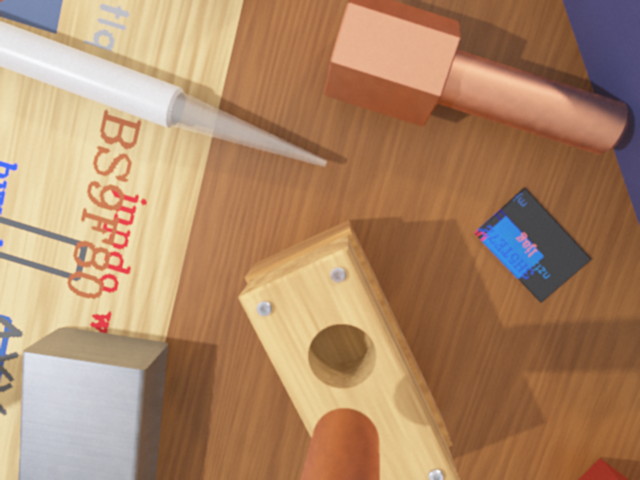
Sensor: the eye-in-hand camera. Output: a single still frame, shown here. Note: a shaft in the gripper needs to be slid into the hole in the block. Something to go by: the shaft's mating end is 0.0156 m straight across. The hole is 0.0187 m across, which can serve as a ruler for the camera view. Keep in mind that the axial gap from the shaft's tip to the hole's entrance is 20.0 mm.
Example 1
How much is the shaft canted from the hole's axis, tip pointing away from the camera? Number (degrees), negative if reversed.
5
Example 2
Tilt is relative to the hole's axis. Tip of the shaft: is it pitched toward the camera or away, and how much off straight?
Away, 5°
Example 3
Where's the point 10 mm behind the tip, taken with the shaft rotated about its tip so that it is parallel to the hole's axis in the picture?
(346, 462)
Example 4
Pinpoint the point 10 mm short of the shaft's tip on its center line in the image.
(343, 458)
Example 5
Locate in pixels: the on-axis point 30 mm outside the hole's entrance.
(342, 413)
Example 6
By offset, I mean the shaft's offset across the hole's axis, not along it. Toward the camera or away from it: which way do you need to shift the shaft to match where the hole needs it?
Toward
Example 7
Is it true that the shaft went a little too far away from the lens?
Yes
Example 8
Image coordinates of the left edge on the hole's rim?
(307, 356)
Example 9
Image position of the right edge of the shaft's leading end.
(371, 437)
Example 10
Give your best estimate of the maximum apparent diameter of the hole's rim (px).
69
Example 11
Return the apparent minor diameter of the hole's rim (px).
64
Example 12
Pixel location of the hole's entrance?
(342, 356)
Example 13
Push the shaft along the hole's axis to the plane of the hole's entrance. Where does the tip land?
(345, 395)
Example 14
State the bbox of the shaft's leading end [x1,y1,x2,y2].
[321, 412, 371, 460]
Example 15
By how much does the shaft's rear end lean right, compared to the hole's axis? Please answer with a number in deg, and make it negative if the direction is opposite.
-4
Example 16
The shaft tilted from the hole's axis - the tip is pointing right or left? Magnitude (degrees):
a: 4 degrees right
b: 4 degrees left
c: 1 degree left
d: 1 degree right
a
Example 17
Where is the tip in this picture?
(346, 436)
